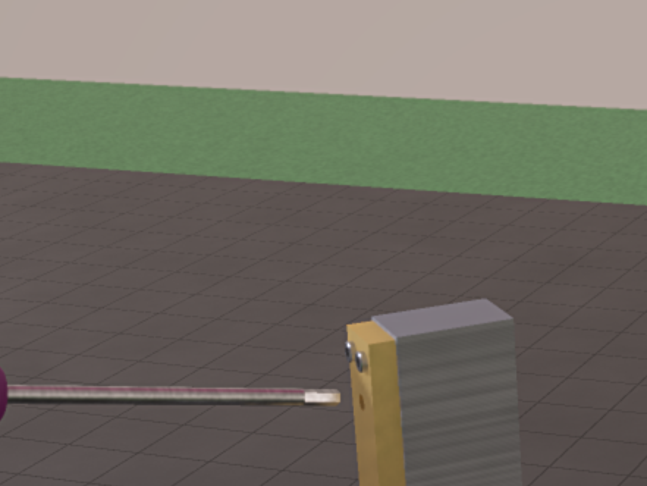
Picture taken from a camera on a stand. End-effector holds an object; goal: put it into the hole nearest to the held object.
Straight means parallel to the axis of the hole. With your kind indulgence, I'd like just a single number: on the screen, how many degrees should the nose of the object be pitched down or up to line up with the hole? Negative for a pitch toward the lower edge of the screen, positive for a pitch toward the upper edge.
+9°
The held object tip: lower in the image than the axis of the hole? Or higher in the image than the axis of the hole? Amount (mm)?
Higher, 2.2 mm
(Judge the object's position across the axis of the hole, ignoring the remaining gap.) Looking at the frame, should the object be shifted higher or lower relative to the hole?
Lower
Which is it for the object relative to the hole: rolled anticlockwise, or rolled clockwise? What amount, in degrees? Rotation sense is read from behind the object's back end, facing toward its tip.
Unclear from this view: somewhere between 45° clockwise and 4° clockwise. A closer look or another angle would help.
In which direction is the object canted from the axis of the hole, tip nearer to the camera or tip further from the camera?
Further
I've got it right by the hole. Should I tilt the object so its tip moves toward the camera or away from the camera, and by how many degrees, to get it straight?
Tip toward the camera, 17°
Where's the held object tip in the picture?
[337, 397]
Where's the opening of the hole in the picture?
[361, 402]
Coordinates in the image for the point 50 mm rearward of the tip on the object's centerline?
[144, 395]
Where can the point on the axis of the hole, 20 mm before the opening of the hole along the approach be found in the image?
[281, 416]
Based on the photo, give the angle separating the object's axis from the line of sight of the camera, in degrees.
59°
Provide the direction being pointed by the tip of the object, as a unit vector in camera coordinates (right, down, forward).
[0.76, 0.02, 0.65]
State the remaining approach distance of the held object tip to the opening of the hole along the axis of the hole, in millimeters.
5.9 mm
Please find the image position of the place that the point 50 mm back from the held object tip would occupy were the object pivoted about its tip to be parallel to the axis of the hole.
[128, 433]
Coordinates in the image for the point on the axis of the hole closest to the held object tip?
[338, 406]
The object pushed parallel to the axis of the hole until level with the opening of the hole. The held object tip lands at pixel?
[360, 393]
